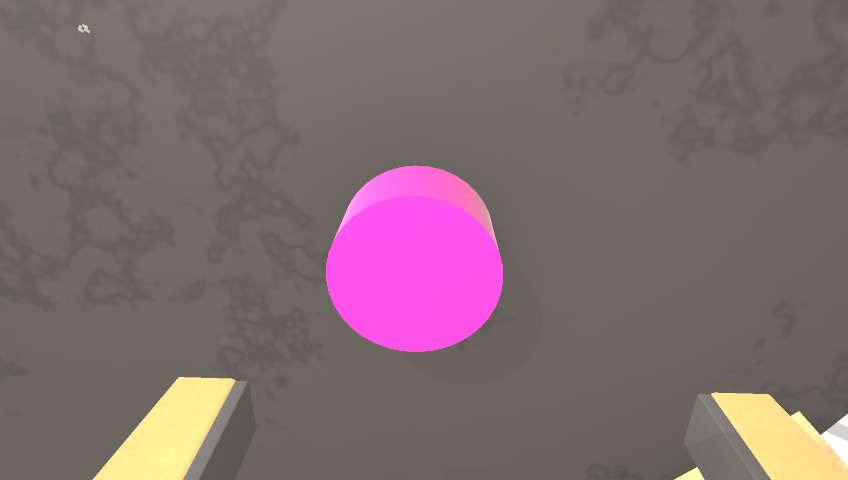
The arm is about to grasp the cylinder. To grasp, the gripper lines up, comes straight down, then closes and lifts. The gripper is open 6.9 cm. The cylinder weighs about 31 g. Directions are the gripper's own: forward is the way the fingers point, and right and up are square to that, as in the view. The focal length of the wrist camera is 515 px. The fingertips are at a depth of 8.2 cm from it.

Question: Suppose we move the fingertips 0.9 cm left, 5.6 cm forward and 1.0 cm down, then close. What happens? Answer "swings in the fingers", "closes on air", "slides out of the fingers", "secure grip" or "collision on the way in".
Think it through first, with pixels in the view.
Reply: Open fingertips: [290, 285] and [550, 292]
Their height above the table: 1.4 cm
Way in: clear.
The fingers overlap it by 1.0 cm from their tips.
Width at the pads: 4.1 cm
Once gripped, the pads press on it about 10° from head-on.
Weight: about 31 g
Center of mass: [416, 257], 0.8 cm horizontally from the middle of where it's gripped
The pads can hold that.
Answer: secure grip

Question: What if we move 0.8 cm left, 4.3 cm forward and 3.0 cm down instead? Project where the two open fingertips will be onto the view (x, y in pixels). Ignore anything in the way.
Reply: [291, 374] and [558, 382]

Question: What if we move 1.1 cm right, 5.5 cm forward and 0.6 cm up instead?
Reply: [364, 232] and [641, 239]

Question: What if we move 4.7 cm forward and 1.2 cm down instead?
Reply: [319, 307] and [594, 315]
